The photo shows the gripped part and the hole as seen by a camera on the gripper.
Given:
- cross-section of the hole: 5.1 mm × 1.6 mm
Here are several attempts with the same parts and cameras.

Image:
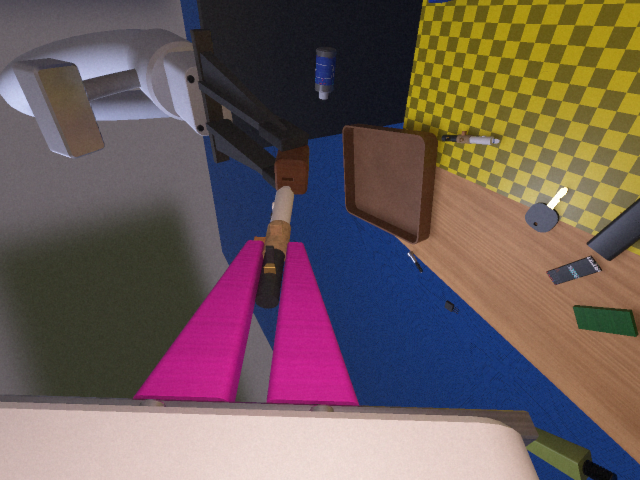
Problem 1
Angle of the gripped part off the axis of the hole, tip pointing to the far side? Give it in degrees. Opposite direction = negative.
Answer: 0
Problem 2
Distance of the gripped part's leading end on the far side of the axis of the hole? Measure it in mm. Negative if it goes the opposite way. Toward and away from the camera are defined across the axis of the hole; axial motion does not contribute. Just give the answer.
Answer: 0.0
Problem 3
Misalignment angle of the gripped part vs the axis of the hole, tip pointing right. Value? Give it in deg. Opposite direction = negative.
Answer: 0
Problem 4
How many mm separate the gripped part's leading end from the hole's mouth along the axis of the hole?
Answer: 6.5 mm

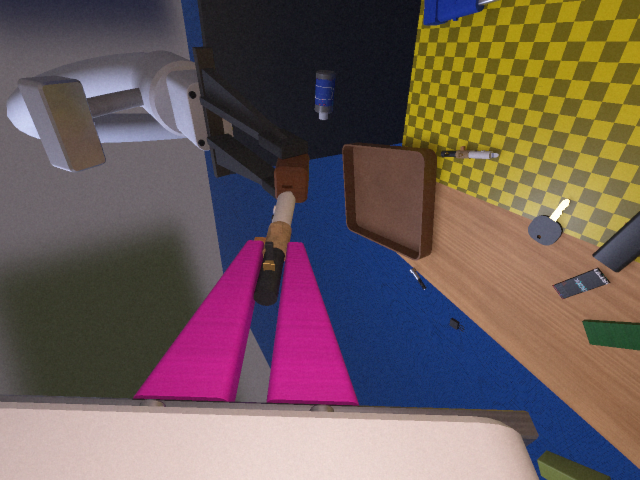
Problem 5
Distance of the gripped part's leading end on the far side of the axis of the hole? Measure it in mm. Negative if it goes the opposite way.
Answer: 1.0
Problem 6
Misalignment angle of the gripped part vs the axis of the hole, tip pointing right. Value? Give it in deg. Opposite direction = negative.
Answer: 1
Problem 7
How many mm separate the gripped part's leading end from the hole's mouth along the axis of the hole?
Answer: 2.6 mm

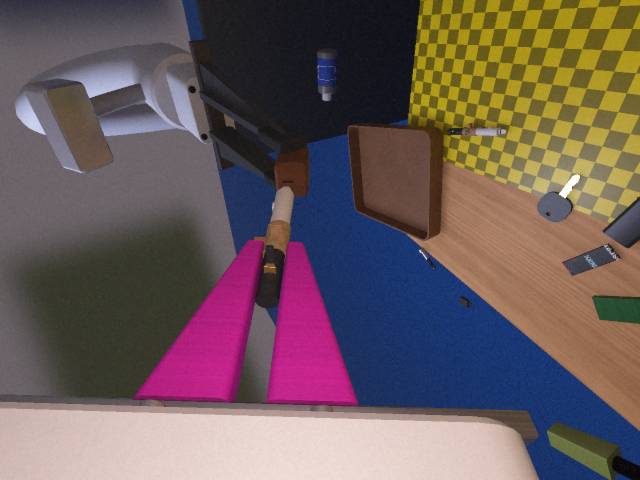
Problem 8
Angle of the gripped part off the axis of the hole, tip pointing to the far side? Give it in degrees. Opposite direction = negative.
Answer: 0
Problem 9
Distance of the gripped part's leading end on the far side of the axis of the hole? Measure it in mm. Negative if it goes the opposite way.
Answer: -1.5
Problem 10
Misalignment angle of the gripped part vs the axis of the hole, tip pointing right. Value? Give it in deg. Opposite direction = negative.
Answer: 0
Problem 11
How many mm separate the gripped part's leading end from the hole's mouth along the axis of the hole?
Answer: 7.1 mm

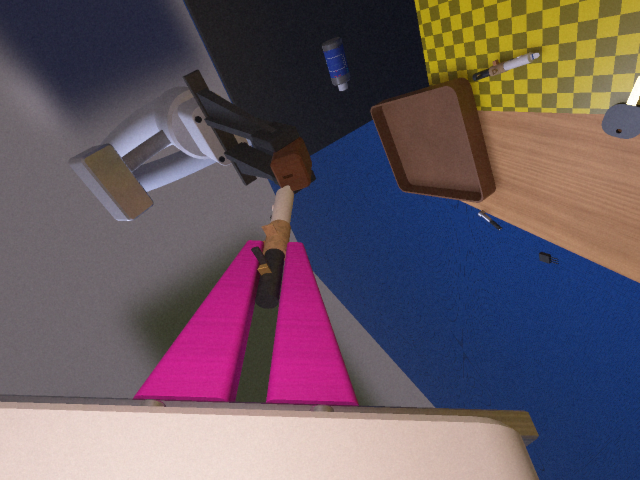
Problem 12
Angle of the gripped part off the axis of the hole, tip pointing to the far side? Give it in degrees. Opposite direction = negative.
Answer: 0
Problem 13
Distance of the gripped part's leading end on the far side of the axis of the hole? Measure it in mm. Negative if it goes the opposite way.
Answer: 0.2
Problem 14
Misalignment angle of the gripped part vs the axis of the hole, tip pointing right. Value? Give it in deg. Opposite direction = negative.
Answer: 0
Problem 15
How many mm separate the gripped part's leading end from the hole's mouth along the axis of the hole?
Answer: 8.6 mm
